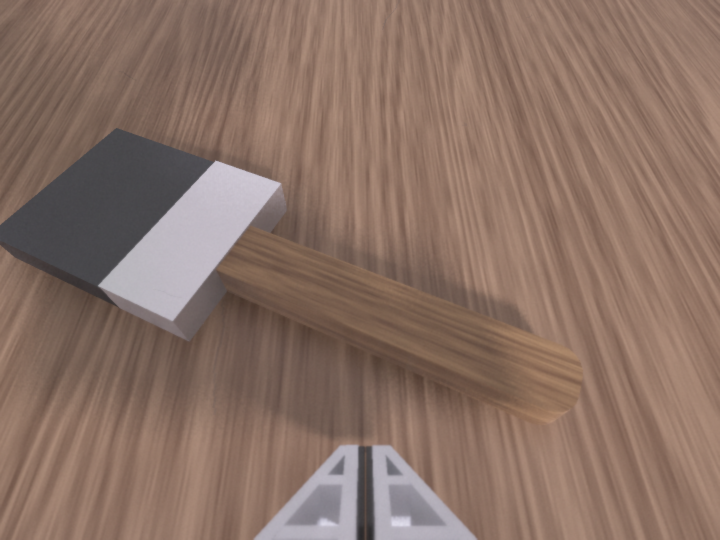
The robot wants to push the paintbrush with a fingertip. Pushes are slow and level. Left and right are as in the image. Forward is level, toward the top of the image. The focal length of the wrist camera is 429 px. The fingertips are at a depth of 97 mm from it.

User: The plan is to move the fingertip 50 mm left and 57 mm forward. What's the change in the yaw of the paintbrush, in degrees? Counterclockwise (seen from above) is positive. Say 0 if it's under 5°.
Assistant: 0
